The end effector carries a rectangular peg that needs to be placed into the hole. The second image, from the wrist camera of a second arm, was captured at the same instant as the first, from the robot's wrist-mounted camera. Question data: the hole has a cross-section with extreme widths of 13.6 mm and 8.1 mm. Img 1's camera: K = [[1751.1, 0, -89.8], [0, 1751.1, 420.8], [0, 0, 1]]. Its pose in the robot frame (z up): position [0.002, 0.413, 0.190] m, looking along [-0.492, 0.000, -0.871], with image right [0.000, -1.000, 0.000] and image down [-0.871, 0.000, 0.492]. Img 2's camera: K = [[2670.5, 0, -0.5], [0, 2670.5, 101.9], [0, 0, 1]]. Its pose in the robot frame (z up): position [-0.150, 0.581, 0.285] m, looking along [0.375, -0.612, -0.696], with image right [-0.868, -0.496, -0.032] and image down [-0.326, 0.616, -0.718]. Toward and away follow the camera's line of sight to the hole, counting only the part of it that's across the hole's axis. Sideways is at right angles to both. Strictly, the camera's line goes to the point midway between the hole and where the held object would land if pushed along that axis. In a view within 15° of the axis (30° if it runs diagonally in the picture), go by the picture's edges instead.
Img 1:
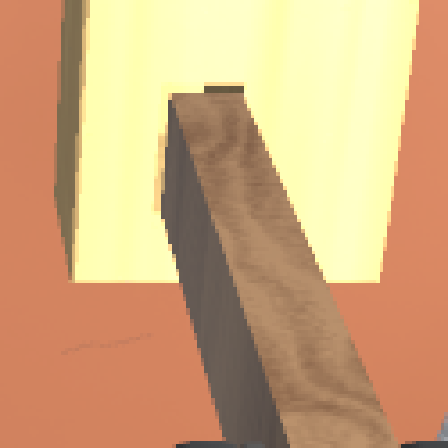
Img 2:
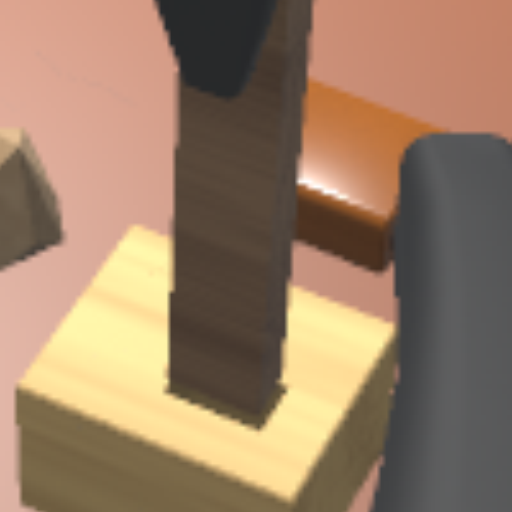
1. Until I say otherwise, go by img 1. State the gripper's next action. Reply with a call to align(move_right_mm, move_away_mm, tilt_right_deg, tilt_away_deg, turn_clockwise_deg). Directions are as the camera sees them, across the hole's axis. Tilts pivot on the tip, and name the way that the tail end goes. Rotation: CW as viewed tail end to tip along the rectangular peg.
align(-0.1, 0.2, 1, -1, 0)
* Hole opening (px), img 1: (197, 149)
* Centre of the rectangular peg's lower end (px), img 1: (200, 154)
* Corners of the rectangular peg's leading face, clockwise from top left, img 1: (169, 93), (242, 93), (230, 212), (160, 212)
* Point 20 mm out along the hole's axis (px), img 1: (229, 229)
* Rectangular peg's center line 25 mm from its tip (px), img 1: (239, 262)
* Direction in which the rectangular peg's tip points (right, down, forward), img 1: [0.01, -0.51, 0.86]
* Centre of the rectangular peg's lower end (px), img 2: (224, 379)
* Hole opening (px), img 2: (226, 389)
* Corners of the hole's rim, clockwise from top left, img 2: (192, 348), (289, 387), (260, 432), (162, 391)
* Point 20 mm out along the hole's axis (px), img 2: (230, 283)
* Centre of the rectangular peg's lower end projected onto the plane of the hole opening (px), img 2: (224, 388)
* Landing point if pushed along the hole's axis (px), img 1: (198, 147)
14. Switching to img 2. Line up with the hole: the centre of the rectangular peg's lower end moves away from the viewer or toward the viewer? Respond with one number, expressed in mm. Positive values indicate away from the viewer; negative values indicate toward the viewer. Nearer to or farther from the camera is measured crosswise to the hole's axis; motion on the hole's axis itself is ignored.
0
